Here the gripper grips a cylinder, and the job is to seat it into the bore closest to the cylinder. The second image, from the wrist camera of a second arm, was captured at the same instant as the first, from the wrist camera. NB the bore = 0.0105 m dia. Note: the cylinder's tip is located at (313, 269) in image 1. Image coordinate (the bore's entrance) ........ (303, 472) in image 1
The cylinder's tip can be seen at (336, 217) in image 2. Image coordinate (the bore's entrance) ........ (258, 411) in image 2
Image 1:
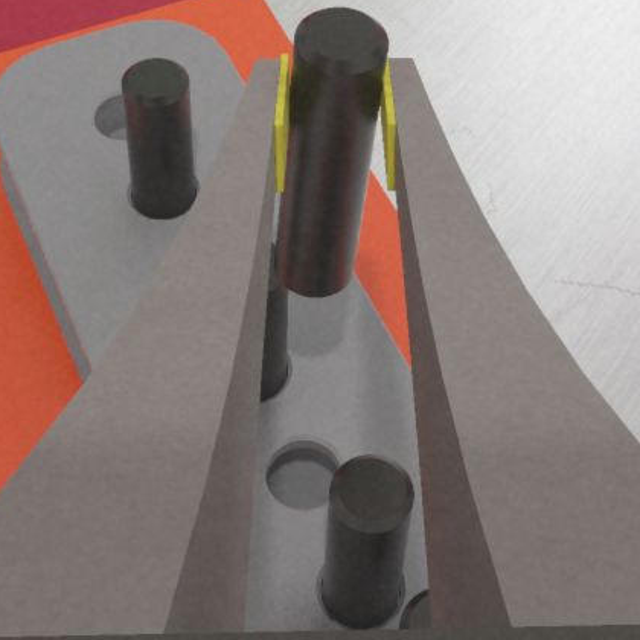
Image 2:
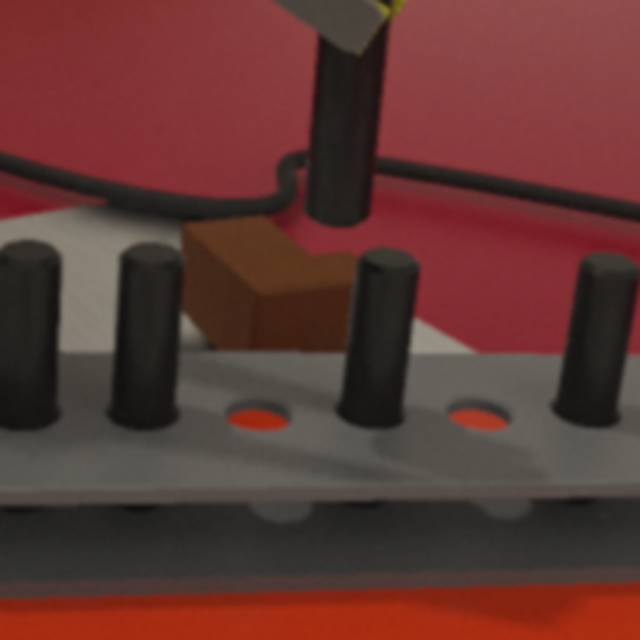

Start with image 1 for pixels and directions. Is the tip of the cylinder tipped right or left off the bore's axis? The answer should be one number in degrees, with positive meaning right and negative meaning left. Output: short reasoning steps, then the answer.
Tip at (313, 269)
30 mm back along its center line: (333, 108)
If it were straight, that would be at (321, 108)
The difference has a component of 12.5 px right
At about 9.09 px/mm, that's 12.5 / 9.09 = 1.4 mm
Its upper end leans asin(1.4 / 30) = 3° that way, so its tip points left
Final answer: -3
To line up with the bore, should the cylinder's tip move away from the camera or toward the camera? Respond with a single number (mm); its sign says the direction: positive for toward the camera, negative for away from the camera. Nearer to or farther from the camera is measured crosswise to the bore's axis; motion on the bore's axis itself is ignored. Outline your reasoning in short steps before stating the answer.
Image 1: tip at (313, 269), bore at (303, 472)
Image 2: tip at (336, 217), bore at (258, 411)
Let g be the gap along the axis, d the offset away from image 1's camera, and s the offset to the right in image 1
s ≈ 0.2 mm
In image 1 it looks 24.3 mm out along the axis: 0.47 g + 0.88 d = 24.3
In image 2 it looks 28.9 mm out along the axis: 0.88 g - 0.14 d - 0.46 s = 28.9
Solving: g = 34.4 mm, d = 9.2 mm
Final answer: 9.2
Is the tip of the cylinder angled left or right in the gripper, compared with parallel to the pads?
Left
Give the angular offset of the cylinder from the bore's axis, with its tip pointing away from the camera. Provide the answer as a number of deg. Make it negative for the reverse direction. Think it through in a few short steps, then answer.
If it were straight, the cylinder would be seen about 36° from end-on
It's seen about 36° from end-on
Its upper end leans 36 - 36 = 0°
Final answer: 0
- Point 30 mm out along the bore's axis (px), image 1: (308, 352)
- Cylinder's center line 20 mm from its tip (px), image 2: (348, 87)
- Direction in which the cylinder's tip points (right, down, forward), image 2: [-0.08, 0.93, 0.36]
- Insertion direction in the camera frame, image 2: [-0.09, 0.94, 0.32]
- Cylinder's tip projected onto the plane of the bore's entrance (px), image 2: (314, 425)
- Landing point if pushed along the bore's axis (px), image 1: (307, 413)
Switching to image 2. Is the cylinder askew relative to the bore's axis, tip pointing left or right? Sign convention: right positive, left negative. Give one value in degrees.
1
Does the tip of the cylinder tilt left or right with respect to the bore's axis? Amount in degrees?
Right, 1 degree
